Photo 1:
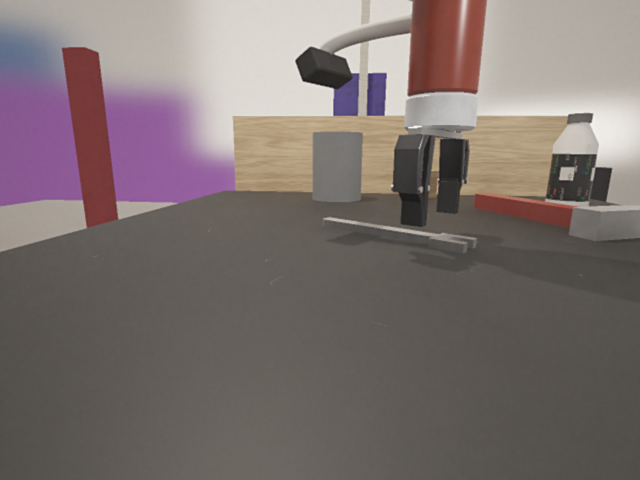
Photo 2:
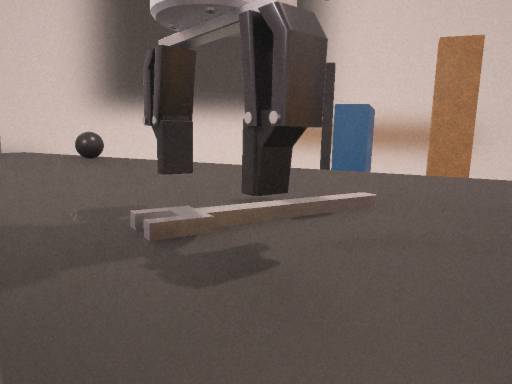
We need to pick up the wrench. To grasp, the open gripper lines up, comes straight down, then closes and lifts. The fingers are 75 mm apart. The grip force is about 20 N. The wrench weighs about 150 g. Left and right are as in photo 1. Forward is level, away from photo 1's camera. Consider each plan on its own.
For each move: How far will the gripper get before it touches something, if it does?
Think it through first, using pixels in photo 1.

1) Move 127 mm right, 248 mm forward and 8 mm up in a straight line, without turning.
Path of the gripper's tip: [431, 218] to [466, 186]
Height above the table: 23 mm to 31 mm
Nothing is in the way.
Answer: All the way

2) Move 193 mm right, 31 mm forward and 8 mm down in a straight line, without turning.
Path of the gripper's tip: [431, 218] to [616, 222]
Height above the table: 23 mm to 15 mm
After 151 mm, a finger hits the hammer at [589, 211].
Answer: About 151 mm
